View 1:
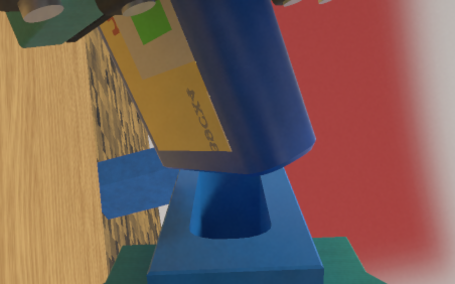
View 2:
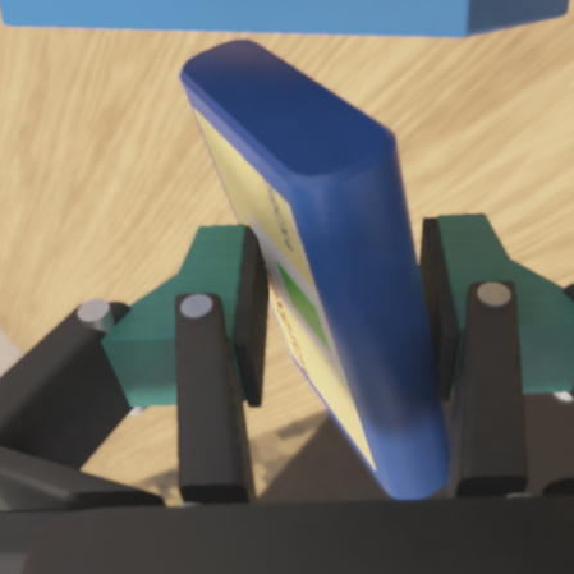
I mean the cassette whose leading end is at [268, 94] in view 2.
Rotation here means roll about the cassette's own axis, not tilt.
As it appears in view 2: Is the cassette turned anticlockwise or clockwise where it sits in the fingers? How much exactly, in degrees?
Anticlockwise, 27 degrees
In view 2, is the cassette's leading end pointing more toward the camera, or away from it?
Toward
